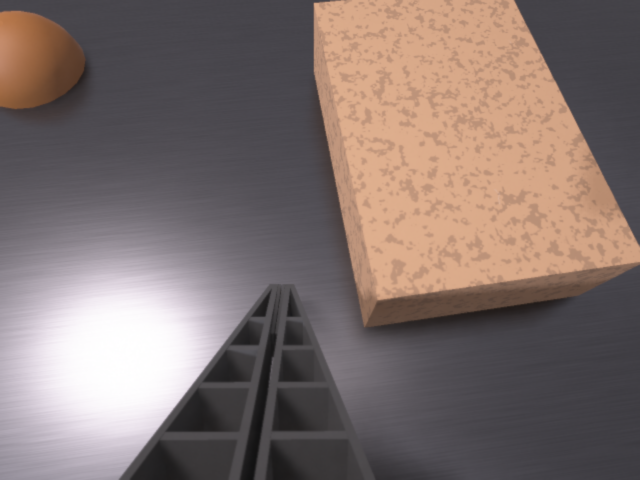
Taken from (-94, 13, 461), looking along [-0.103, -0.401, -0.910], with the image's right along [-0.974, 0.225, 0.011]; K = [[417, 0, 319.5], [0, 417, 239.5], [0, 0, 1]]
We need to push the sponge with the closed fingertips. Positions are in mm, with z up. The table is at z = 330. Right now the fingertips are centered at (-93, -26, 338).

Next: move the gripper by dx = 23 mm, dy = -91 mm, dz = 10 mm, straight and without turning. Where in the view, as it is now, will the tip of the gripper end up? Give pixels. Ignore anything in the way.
(170, 65)

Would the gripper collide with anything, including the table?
No
